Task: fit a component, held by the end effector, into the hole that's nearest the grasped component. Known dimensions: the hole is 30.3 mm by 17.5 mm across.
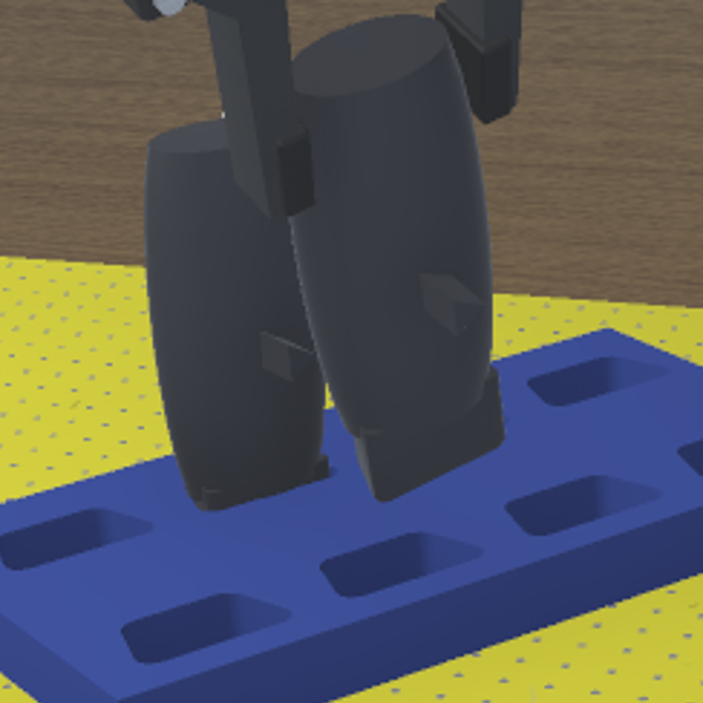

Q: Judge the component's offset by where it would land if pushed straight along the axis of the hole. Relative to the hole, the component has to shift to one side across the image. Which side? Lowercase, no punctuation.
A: left
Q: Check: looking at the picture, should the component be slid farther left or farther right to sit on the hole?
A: Farther left
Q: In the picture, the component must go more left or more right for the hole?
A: More left
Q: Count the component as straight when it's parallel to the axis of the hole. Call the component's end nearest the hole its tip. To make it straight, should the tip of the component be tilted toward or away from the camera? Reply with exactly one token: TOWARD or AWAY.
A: TOWARD
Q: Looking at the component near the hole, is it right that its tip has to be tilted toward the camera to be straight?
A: Yes
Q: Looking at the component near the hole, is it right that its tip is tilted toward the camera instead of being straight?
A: No
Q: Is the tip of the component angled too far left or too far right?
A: Too far right
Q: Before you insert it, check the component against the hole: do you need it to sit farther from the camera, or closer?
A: Closer
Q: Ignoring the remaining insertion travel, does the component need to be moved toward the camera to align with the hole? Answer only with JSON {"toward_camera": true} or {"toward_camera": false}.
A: {"toward_camera": true}
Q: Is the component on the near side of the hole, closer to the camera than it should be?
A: No
